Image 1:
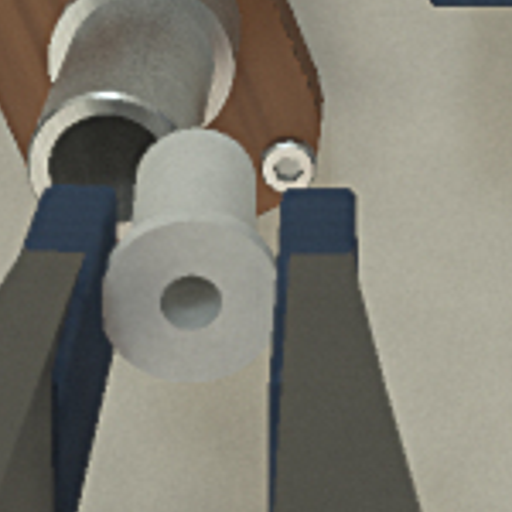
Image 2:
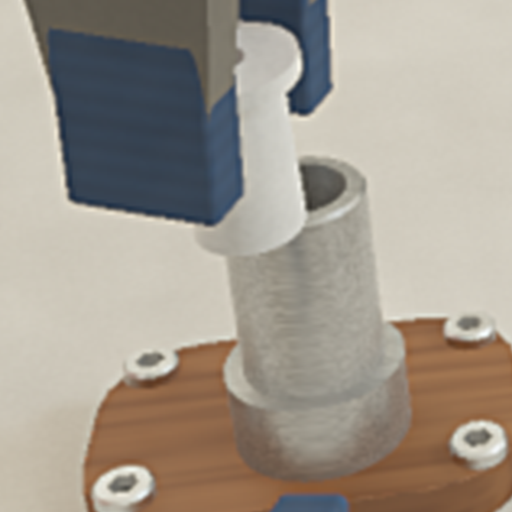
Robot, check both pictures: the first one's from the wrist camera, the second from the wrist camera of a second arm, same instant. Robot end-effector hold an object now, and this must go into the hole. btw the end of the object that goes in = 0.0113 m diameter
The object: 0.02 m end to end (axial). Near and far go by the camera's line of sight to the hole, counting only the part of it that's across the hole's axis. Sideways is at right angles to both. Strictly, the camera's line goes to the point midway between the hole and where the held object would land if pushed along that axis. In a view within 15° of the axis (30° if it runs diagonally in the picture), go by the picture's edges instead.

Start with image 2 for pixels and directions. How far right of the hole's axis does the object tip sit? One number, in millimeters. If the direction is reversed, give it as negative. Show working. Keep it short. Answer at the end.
Tip at (249, 223), hole at (292, 189)
Gap along the axis ≈ 0.7 mm
Pushed straight in, it lands at (250, 228)
Its miss has a component of 46.6 px left
Scale that way ≈ 9.92 px/mm
Offset = 46.6 / 9.92 = 4.7 mm
Answer: -4.7
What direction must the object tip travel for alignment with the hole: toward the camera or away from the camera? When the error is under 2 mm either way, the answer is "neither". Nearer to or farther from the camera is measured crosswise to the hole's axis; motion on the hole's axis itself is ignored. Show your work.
Image 2: tip at (249, 223), hole at (292, 189)
Image 1: tip at (196, 183), hole at (108, 169)
Let g be the gap along the axis, d the offset away from image 2's camera, and s the offset to the right in image 2
s ≈ -4.7 mm
In image 2 it looks -2.8 mm out along the axis: 0.88 g + 0.48 d + 0.01 s = -2.8
In image 1 it looks 8.3 mm across the axis (right is positive): -0.7 d - 0.71 s = 8.3
Solving: g = 0.7 mm, d = -7.1 mm
Answer: away
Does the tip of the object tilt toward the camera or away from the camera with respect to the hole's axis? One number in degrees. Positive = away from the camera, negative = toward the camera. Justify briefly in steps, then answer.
If it were straight, the object would be seen about 60° from end-on
It's seen about 56° from end-on
Its back end leans 60 - 56 = 4° toward the camera, so its tip points away from the camera
Answer: 4
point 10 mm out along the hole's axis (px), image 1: (90, 226)
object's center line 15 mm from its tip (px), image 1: (192, 270)
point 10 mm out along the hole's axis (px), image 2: (280, 107)
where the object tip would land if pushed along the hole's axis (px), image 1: (196, 179)
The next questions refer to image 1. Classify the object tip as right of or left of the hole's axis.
right
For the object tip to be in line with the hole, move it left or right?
left
